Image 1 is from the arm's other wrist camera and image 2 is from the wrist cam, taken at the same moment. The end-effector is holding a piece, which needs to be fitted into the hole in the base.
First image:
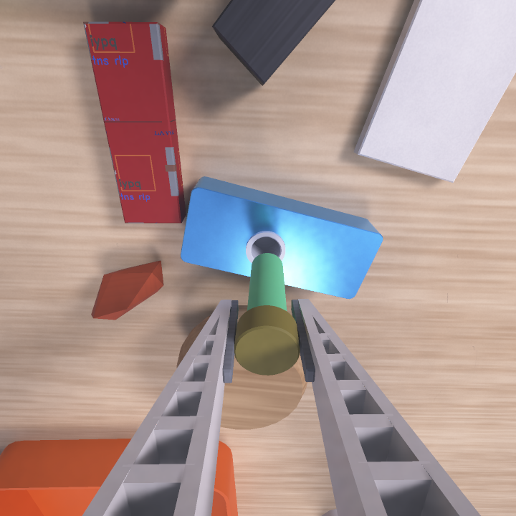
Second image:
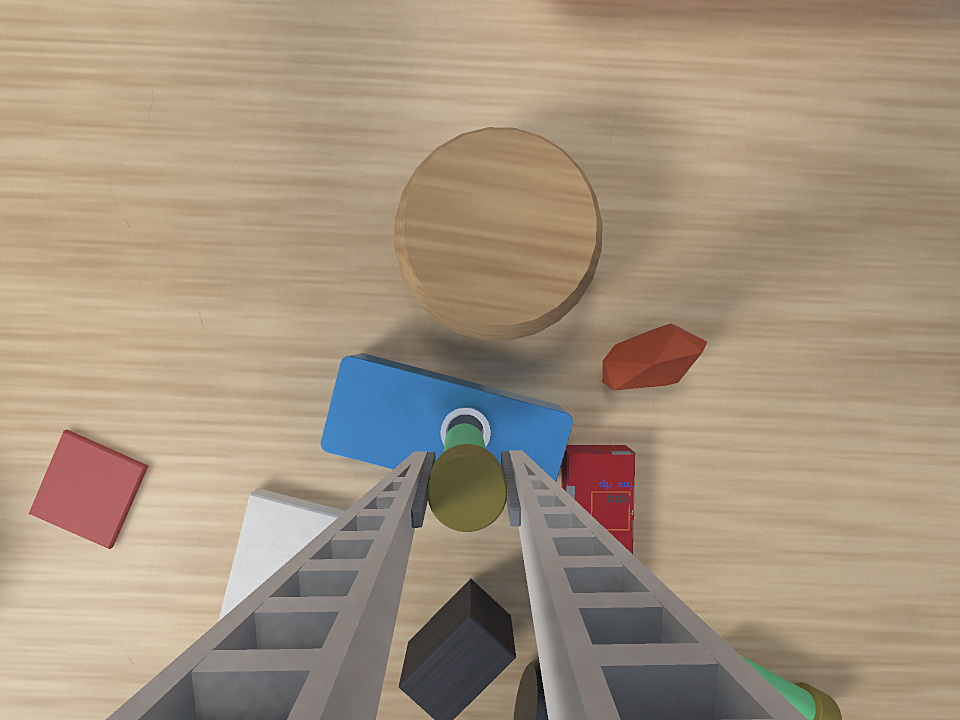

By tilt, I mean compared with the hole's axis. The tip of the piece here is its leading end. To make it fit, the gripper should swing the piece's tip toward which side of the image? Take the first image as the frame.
Left

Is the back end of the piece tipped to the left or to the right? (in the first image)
left

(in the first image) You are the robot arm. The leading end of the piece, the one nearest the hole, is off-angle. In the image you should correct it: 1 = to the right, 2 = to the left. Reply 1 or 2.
2
